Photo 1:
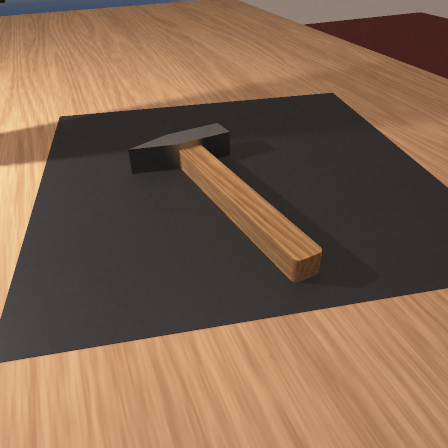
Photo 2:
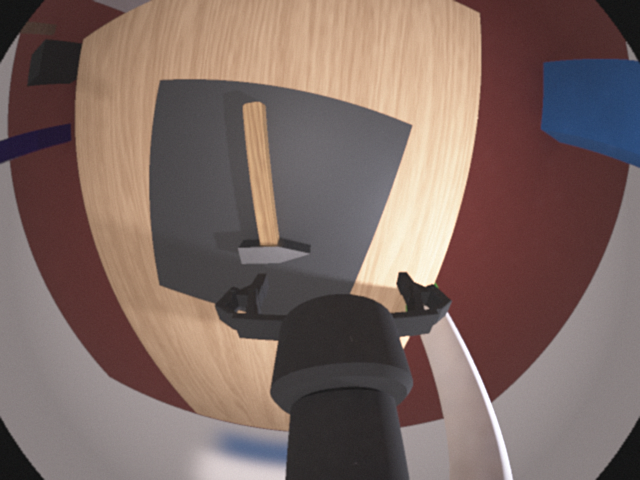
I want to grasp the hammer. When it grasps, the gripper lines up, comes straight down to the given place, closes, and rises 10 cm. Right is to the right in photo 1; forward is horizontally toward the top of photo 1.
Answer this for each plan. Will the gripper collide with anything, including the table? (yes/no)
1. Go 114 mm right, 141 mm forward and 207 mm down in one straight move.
yes
